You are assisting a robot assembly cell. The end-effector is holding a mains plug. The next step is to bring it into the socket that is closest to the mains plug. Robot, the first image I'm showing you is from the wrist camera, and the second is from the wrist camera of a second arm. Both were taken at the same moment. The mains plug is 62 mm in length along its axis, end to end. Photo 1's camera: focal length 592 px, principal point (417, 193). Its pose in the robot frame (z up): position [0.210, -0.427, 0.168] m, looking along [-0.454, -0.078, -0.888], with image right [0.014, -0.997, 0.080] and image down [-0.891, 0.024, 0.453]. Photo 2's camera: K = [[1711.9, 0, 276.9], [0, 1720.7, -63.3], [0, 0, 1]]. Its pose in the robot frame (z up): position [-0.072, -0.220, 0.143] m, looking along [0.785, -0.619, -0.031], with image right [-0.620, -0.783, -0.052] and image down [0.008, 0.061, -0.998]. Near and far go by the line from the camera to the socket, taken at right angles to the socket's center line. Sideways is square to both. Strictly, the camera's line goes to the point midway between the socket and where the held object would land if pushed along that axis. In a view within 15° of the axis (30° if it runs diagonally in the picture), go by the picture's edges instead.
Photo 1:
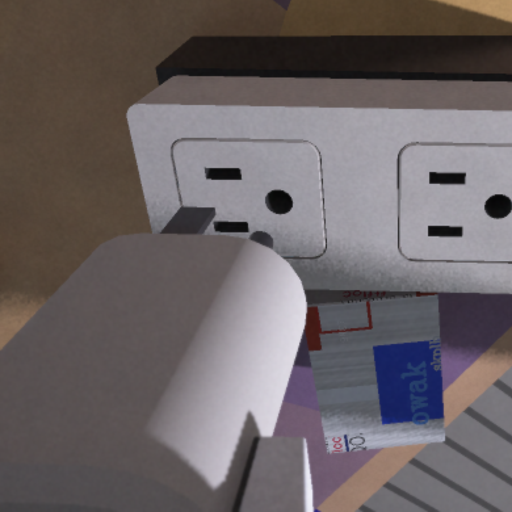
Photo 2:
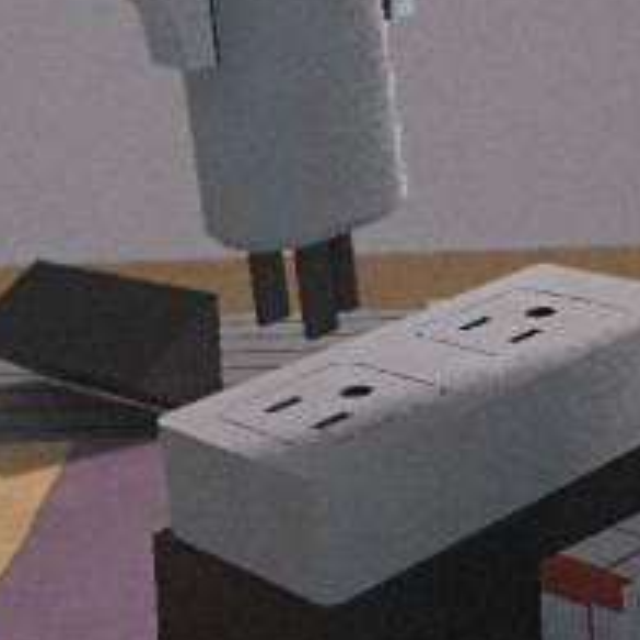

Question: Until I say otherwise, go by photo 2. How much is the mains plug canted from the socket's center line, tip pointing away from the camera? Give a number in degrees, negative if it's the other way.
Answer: 0
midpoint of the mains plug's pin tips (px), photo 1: (231, 239)
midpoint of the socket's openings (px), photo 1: (251, 201)
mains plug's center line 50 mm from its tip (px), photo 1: (99, 466)
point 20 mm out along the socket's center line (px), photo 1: (221, 252)
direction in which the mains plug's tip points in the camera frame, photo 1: [0.02, -0.45, 0.89]
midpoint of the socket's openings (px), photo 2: (330, 402)
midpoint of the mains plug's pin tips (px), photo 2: (321, 319)
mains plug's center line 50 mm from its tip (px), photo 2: (282, 27)
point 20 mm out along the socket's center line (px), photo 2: (315, 287)
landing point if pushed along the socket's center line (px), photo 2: (332, 403)
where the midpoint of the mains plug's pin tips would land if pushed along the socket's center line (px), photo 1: (251, 203)
